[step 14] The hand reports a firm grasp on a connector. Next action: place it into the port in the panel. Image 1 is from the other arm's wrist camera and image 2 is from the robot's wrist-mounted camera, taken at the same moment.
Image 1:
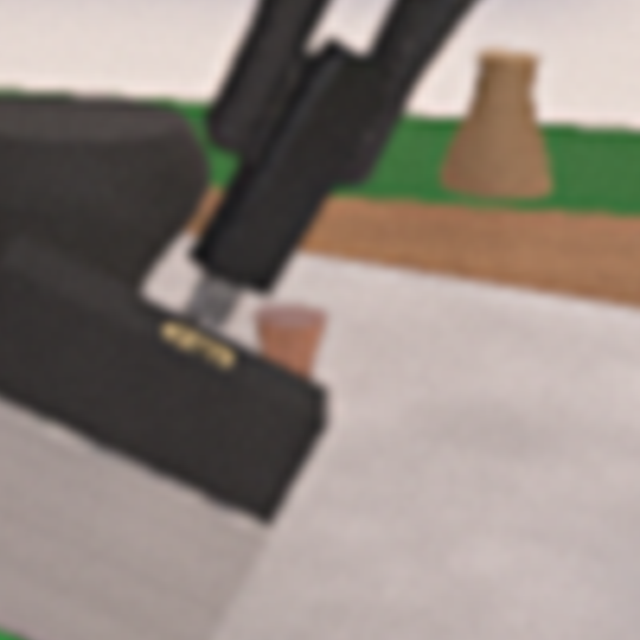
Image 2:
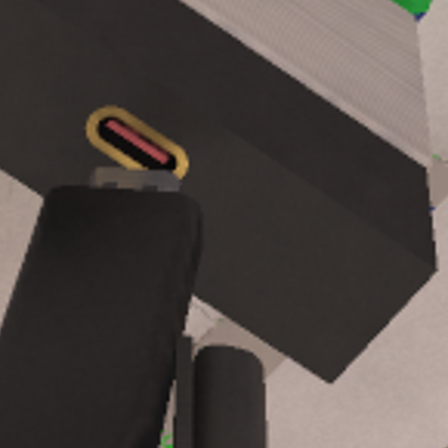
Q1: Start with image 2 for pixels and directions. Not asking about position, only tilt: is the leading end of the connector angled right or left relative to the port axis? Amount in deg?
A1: right, 5°

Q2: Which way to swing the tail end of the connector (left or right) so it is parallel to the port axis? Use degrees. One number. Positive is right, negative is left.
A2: 5

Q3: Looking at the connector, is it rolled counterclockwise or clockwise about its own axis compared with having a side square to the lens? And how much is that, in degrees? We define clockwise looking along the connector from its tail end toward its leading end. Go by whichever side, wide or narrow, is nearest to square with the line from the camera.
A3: counterclockwise, 14°

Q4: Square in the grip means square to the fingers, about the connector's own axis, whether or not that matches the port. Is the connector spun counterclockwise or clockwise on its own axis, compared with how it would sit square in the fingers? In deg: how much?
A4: 0°

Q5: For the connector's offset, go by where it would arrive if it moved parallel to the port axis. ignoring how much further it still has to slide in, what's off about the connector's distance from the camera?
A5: it's too far

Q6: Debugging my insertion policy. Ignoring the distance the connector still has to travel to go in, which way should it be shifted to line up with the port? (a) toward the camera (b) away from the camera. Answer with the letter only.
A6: a

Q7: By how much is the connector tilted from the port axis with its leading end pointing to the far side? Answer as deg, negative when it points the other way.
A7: -2

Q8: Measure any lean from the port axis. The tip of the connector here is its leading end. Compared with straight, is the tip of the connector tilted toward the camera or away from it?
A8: The tip is tilted 2° toward the camera.

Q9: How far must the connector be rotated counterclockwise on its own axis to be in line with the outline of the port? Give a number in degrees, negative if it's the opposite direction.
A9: -37

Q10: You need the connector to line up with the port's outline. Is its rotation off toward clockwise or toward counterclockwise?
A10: It's off toward counterclockwise.
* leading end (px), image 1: [203, 319]
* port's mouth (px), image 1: [198, 344]
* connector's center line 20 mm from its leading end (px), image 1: [273, 199]
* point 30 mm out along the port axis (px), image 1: [294, 159]
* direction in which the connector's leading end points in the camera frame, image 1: [-0.51, 0.81, 0.29]
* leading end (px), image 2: [135, 178]
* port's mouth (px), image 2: [137, 146]
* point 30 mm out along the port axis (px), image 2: [114, 338]
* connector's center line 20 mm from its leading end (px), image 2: [99, 309]
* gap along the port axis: 3.3 mm
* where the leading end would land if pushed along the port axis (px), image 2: [137, 160]
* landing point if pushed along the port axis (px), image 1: [193, 338]

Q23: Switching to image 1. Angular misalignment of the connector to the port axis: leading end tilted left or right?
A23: left

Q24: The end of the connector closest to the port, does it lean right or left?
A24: It leans left.
